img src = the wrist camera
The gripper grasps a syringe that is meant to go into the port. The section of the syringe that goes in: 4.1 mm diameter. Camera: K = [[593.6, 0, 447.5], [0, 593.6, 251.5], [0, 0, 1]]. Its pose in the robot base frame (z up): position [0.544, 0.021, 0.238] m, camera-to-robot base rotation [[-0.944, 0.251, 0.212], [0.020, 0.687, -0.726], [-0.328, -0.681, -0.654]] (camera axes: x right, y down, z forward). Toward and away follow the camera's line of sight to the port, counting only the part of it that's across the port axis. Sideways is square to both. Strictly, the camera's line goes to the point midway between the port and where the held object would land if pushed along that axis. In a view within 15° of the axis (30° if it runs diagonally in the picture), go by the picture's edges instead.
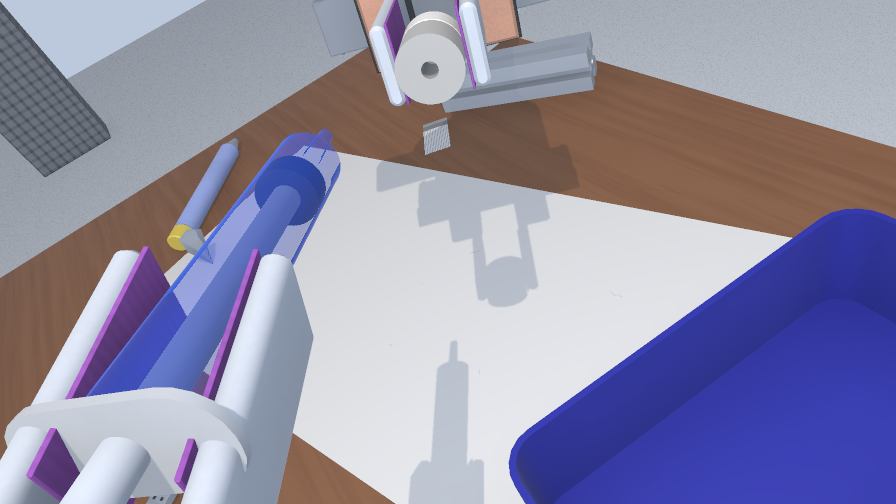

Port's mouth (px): (429, 70)
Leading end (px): (325, 135)
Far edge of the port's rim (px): (426, 78)
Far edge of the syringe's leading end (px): (324, 141)
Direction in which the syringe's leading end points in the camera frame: [0.07, -0.55, 0.83]
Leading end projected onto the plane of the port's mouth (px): (339, 106)
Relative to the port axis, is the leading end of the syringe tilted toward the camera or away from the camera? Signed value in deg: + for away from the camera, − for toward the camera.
+0.4
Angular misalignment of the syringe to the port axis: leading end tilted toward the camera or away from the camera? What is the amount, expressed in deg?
0.4° away
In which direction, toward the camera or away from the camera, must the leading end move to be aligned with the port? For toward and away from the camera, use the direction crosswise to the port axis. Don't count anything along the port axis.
Toward
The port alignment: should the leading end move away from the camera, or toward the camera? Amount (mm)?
18.4 mm toward
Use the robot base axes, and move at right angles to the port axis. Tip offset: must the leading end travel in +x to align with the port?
No
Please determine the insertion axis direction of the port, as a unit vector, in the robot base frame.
[0.00, -0.99, -0.16]
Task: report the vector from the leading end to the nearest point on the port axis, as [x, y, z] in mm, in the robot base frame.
[-26.3, -0.2, 1.5]
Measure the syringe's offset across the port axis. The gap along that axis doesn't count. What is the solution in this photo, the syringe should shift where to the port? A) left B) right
B
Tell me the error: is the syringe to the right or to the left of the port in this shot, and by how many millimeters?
To the left, 18.8 millimeters
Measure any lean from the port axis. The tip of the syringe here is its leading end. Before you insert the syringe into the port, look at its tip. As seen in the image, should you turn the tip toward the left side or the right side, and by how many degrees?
The left side, 2.8 degrees
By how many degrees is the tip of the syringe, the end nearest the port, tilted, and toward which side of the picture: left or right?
2.8° to the right
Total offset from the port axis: 26.3 mm
